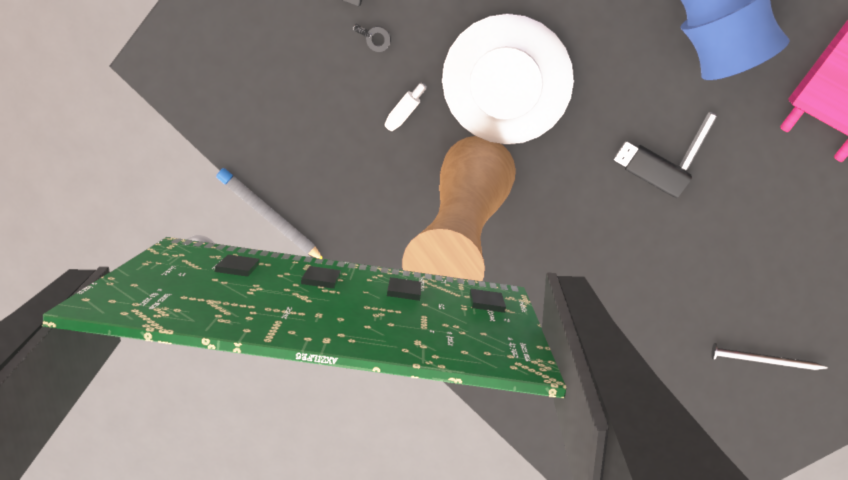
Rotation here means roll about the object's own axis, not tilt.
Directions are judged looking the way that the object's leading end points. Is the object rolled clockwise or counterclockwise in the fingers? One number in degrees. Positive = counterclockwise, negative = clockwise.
-7
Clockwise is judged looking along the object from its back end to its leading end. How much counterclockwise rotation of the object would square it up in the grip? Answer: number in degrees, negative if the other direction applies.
+7
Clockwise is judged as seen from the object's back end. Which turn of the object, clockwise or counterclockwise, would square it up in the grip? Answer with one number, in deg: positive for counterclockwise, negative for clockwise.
+7
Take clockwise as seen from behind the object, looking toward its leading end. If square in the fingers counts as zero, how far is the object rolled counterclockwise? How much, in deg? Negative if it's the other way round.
-7
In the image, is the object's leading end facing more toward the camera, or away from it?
away
